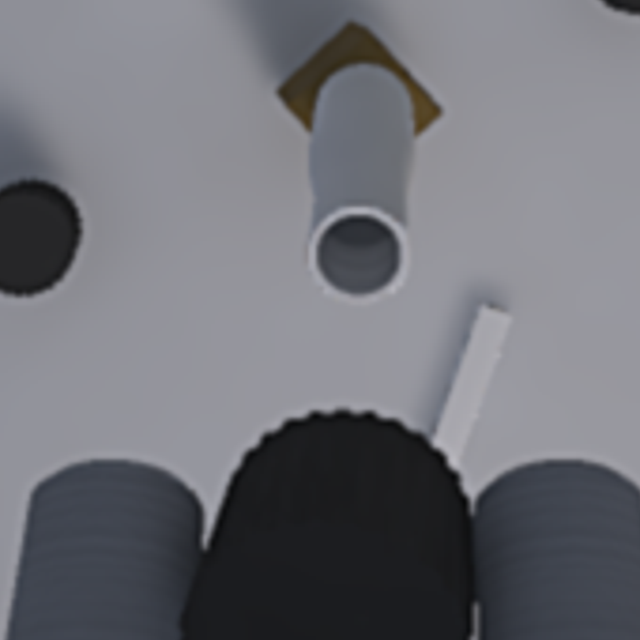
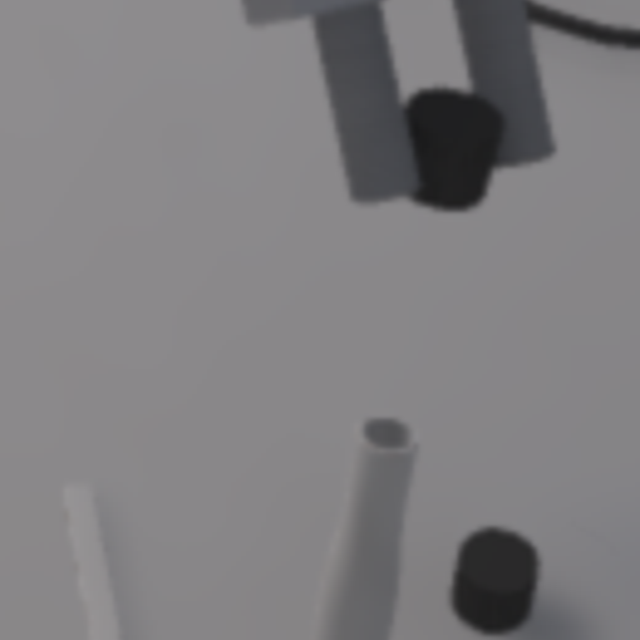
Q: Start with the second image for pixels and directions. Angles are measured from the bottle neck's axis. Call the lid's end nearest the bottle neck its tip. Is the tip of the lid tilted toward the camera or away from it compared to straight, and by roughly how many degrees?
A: Toward the camera, 3°
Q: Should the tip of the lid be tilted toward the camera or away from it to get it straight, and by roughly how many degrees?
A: Away from the camera, 3°
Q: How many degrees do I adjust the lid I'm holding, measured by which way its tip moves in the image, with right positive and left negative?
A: 3°
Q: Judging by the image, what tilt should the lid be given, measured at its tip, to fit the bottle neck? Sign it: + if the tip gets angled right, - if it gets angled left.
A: 3°
